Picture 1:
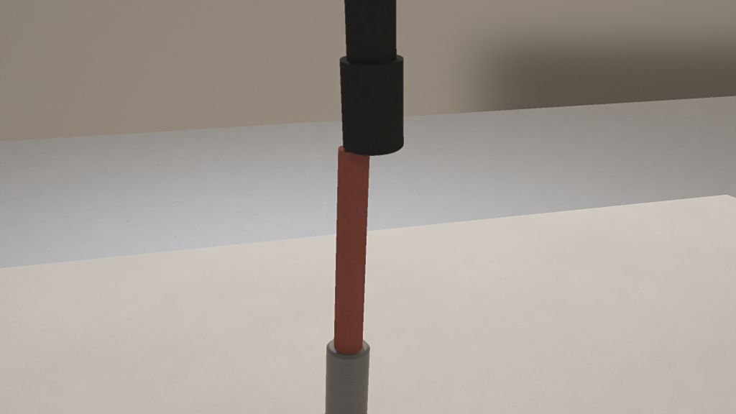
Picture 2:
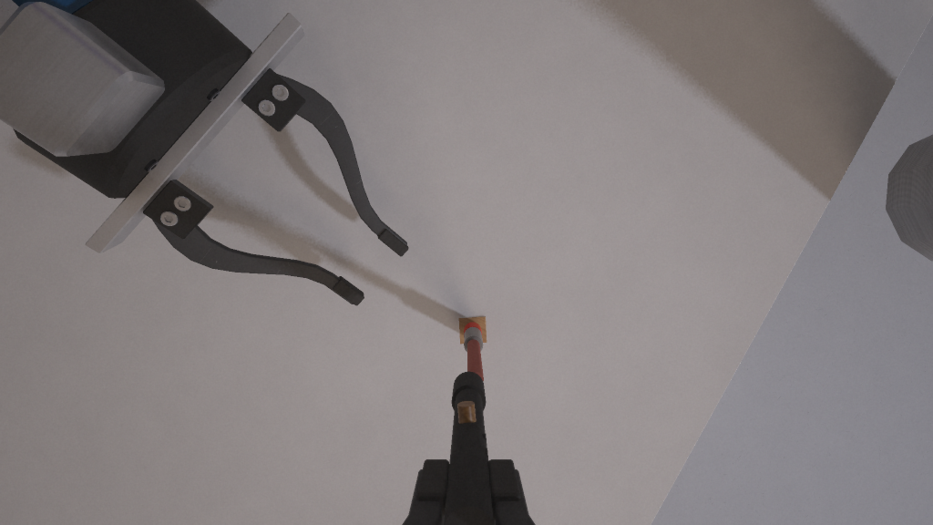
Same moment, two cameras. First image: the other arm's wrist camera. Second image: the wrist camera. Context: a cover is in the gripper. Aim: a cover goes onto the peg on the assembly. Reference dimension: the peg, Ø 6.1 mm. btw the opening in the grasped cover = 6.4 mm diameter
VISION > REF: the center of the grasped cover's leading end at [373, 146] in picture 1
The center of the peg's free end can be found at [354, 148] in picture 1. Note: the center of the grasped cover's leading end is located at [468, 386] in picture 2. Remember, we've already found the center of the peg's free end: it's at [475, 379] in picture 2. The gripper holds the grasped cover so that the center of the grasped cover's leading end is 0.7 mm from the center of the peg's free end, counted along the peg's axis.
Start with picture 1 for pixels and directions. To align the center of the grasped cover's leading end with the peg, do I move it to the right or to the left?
Left
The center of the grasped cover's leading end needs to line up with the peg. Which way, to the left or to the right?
Left
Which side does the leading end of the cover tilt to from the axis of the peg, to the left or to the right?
Right
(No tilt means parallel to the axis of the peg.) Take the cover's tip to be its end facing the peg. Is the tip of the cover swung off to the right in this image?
Yes.
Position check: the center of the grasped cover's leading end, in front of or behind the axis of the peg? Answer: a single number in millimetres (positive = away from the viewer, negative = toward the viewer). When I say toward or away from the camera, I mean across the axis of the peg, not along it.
-0.3
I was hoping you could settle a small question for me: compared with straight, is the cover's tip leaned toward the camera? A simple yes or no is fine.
No
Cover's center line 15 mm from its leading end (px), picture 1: [371, 67]
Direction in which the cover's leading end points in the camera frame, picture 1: [0.02, 0.92, 0.40]
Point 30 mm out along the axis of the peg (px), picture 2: [478, 416]
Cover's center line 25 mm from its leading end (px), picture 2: [468, 411]
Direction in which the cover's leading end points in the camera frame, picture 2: [0.00, 0.00, 1.00]
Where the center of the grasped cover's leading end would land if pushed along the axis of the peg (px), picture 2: [468, 385]
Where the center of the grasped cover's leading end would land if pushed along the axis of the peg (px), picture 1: [373, 149]
